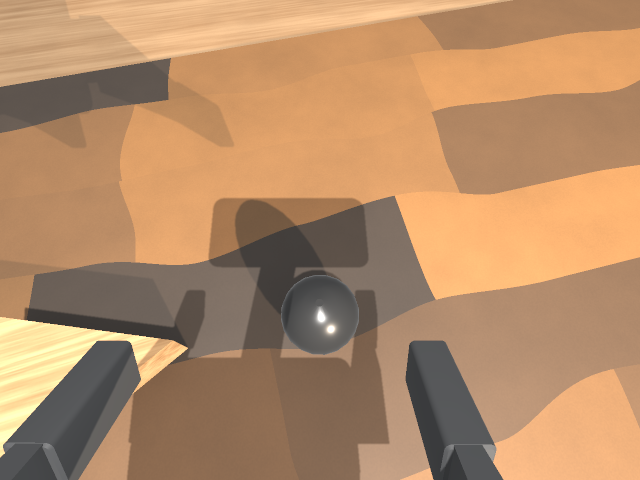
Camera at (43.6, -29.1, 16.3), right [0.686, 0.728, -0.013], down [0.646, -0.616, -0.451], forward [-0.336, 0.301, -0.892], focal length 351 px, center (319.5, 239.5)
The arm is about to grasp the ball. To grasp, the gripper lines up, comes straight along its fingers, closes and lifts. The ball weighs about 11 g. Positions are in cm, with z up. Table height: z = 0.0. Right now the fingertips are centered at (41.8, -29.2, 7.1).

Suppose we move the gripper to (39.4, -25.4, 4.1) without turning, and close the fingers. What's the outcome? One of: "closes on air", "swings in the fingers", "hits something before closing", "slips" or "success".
closes on air
